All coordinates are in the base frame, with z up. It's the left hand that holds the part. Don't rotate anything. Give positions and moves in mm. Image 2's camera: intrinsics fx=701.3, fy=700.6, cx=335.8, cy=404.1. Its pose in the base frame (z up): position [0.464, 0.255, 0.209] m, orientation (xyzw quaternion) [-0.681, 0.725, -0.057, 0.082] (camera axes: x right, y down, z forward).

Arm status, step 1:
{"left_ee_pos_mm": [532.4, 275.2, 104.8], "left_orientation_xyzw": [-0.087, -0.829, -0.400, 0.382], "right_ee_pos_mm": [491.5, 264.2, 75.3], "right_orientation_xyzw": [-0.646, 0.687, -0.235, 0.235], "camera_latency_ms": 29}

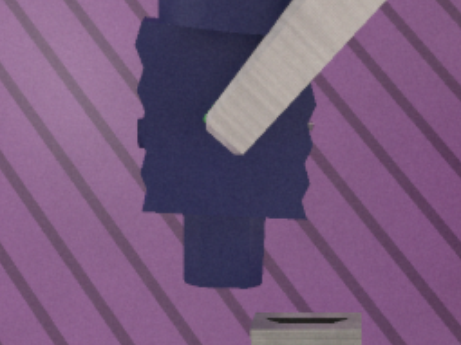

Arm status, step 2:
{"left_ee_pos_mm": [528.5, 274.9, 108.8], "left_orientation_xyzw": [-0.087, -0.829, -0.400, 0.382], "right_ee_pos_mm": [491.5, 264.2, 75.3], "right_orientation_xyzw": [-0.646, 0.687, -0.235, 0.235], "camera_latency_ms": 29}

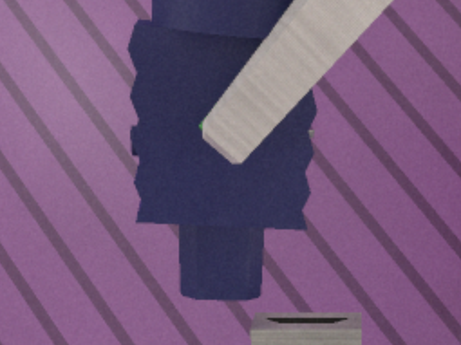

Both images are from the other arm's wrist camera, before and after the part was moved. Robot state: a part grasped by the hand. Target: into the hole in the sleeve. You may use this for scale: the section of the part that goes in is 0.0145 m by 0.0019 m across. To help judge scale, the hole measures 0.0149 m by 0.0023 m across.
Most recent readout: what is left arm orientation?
[-0.087, -0.829, -0.400, 0.382]
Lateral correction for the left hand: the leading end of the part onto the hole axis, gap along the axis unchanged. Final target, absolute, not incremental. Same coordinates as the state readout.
[526.6, 259.6, 109.7]
